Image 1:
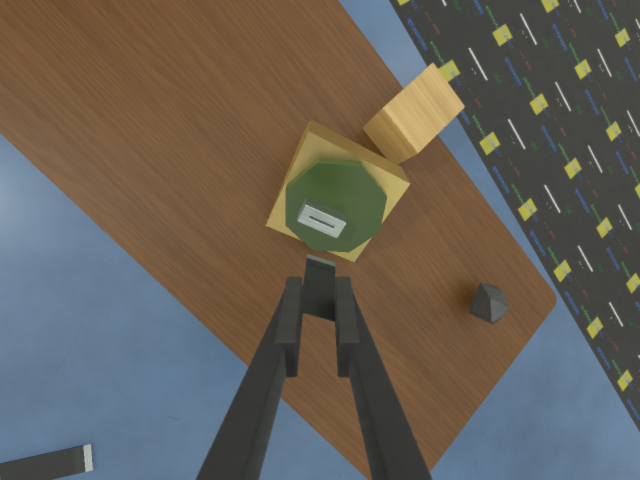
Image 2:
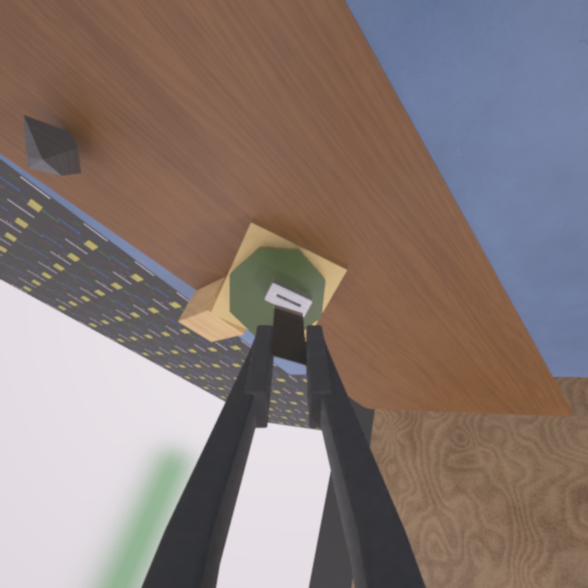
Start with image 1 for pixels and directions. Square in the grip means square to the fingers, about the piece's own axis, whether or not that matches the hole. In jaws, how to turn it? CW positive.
-20°
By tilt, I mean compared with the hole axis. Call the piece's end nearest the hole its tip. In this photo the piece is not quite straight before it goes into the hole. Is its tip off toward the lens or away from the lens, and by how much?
Away from the lens, 5°
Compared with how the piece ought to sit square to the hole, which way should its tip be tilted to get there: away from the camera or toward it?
Toward it
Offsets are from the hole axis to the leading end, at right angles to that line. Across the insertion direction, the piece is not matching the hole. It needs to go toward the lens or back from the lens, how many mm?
Toward the lens, 6.4 mm.
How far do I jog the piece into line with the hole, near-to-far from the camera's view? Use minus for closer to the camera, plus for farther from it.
-6.4 mm
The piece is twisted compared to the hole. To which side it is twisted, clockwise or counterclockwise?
Counterclockwise
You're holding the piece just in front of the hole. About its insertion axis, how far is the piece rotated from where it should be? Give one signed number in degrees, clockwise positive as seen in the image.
-6°
